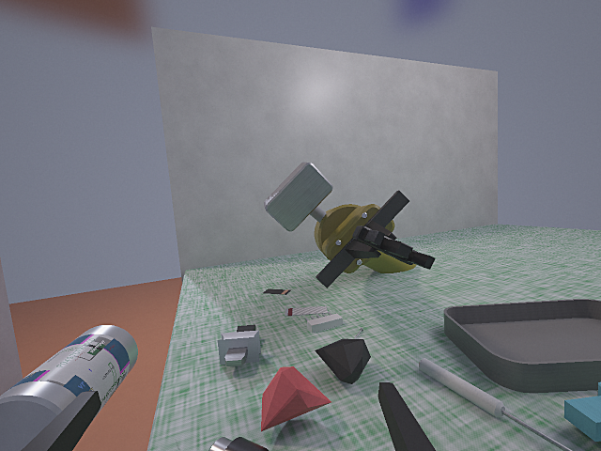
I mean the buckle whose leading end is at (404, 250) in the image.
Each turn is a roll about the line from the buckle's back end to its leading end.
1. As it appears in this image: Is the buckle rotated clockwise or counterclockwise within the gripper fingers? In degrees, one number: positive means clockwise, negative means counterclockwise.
-18
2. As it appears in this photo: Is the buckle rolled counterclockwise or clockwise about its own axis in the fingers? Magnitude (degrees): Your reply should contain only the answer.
Counterclockwise, 18°
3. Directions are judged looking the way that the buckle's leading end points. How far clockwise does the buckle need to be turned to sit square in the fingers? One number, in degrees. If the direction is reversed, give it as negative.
-18
